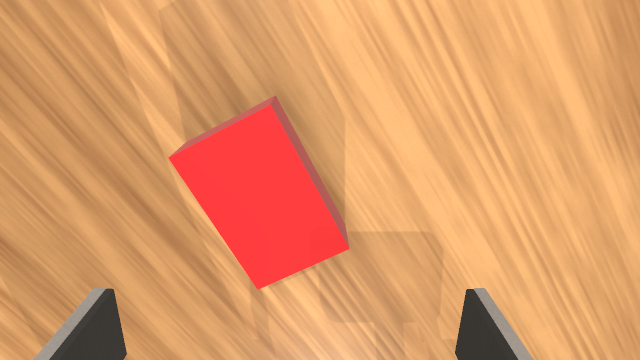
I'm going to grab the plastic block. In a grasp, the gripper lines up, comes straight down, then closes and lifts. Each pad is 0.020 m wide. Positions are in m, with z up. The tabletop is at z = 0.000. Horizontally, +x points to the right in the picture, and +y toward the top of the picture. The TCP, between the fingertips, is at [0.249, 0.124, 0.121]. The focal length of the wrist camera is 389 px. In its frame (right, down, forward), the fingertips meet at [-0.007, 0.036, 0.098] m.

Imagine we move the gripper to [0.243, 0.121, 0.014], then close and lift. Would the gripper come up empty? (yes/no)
yes
